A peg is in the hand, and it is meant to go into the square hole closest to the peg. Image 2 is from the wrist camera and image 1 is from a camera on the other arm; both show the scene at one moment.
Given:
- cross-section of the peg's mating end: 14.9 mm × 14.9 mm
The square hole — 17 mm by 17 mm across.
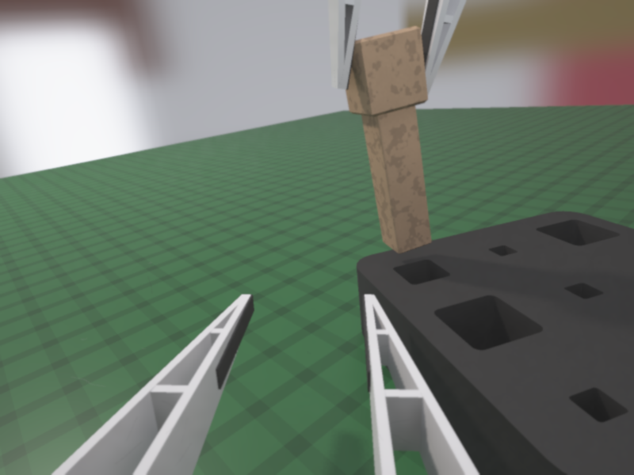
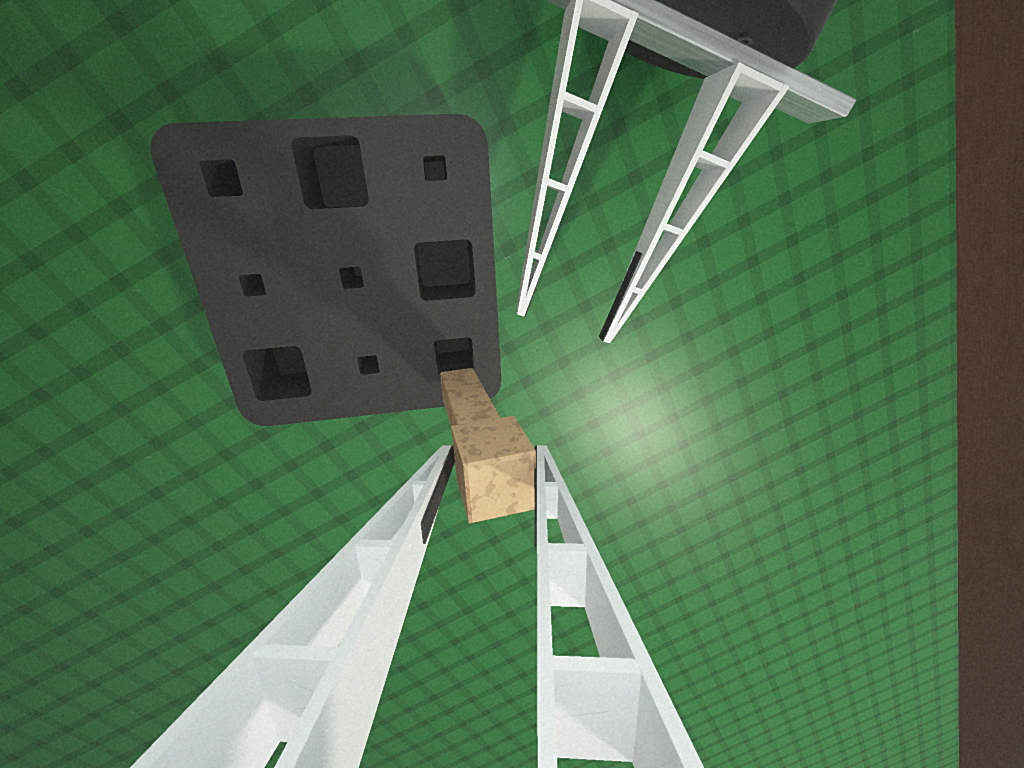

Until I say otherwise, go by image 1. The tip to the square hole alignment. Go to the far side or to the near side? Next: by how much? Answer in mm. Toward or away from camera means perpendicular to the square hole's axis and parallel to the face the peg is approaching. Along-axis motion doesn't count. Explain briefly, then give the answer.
Image 1: tip at x=406, y=242, square hole at x=420, y=271
Image 2: tip at x=458, y=385, square hole at x=454, y=356
Let g be the gap along the axis, d the offset away from image 1's camera, and s the offset to the right in image 1
s ≈ -5.2 mm
In image 1 it looks 11.7 mm out along the axis: 0.89 g + 0.45 d + 0.01 s = 11.7
In image 2 it looks 12.7 mm out along the axis: 0.34 g + 0.81 d - 0.48 s = 12.7
Solving: g = 8.7 mm, d = 9.0 mm
Answer: near side, 9.0 mm

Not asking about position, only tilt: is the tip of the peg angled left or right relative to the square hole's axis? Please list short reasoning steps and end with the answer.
Tip at x=406, y=242
50 mm back along its center line: x=388, y=119
If it were straight, that would be at x=402, y=116
The difference has a component of 13.8 px left
At about 2.82 px/mm, that's 13.8 / 2.82 = 4.9 mm
Its back end leans asin(4.9 / 50) = 6° that way, so its tip points right
Answer: right

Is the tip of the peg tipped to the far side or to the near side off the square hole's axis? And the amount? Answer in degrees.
far side, 3 deg
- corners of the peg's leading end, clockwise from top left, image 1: x=384, y=242, x=413, y=232, x=430, y=243, x=399, y=254
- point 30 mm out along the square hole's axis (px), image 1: x=419, y=198
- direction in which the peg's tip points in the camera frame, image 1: [0.21, 0.90, 0.39]
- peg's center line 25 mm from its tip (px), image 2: x=468, y=409
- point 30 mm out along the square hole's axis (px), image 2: x=458, y=382
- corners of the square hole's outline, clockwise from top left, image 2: x=433, y=340, x=471, y=337, x=474, y=372, x=438, y=375
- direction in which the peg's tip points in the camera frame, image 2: [-0.26, -0.39, 0.89]
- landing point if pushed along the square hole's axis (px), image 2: x=457, y=377
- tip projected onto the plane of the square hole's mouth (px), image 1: x=407, y=261
